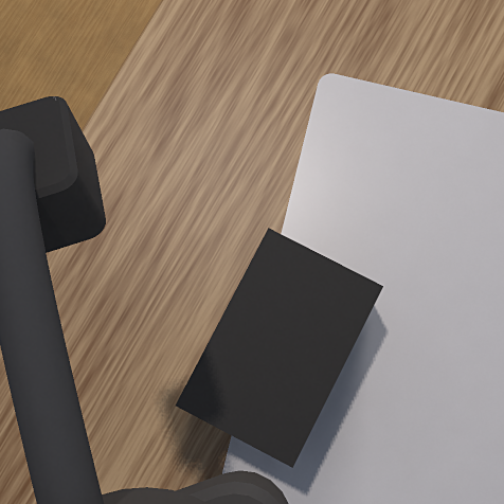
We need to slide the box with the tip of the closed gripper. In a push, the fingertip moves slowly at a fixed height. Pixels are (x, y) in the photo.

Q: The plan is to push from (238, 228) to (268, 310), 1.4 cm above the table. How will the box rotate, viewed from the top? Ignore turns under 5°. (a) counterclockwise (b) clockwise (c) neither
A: b
